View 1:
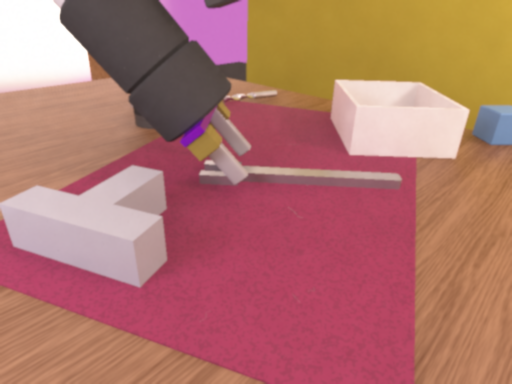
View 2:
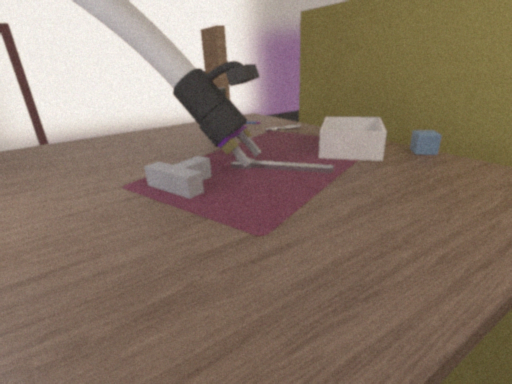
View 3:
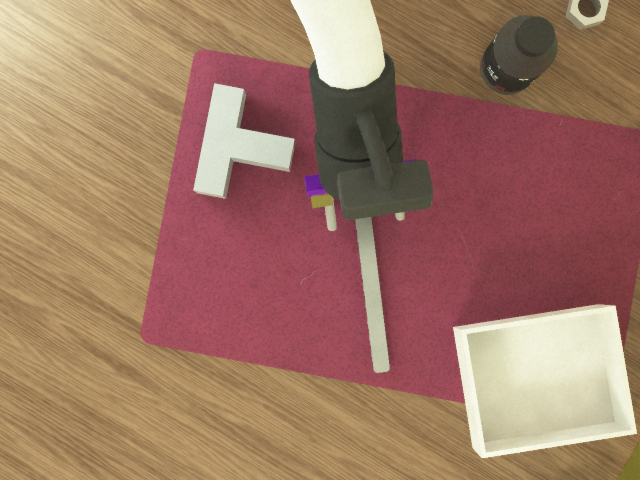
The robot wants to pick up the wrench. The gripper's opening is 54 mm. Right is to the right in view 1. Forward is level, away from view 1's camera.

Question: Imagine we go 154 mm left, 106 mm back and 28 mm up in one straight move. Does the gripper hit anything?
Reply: Yes.
